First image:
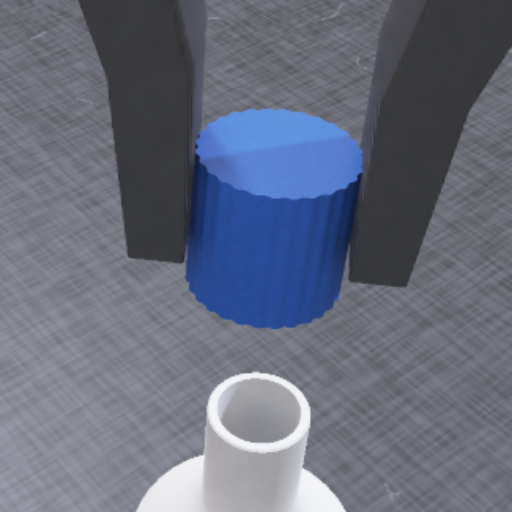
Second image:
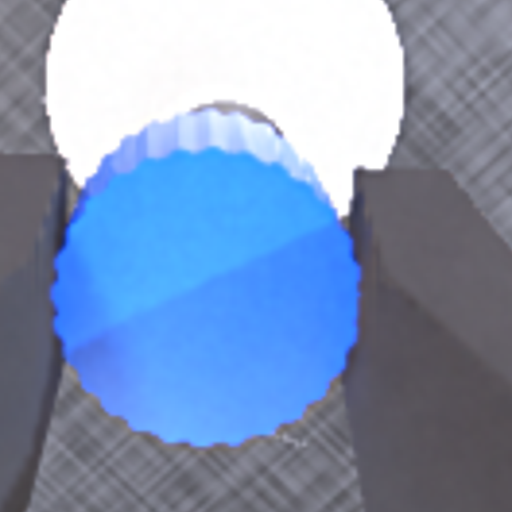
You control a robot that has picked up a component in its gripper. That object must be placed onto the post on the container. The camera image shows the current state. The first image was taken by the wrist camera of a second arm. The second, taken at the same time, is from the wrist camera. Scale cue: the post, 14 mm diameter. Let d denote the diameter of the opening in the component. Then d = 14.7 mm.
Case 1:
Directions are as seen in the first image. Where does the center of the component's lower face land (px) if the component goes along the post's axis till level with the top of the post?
(248, 406)

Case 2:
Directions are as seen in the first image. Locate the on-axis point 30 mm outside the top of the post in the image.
(278, 244)

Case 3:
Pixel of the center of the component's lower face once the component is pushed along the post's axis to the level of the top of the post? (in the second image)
(207, 162)

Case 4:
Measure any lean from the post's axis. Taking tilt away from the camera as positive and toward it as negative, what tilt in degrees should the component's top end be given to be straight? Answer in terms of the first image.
-5°

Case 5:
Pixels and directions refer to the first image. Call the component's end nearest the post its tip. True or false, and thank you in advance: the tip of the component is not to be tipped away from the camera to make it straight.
False

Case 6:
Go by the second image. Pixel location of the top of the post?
(224, 167)

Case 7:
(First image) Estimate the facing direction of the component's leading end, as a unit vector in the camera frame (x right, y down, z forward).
[-0.05, 0.78, 0.63]

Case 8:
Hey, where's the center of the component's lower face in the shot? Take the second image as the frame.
(204, 241)

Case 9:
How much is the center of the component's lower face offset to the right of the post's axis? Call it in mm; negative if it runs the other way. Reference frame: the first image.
-1.4

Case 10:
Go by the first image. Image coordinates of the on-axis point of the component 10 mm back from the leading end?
(271, 210)

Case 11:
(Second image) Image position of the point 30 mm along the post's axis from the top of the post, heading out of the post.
(223, 272)

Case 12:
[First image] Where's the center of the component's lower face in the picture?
(262, 278)

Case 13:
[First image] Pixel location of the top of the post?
(258, 410)

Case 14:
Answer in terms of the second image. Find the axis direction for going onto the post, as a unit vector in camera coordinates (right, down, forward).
[0.01, -0.27, 0.96]

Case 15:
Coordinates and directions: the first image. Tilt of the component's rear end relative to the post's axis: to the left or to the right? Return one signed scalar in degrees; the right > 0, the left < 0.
1

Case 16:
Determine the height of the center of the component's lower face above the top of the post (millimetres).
24.0
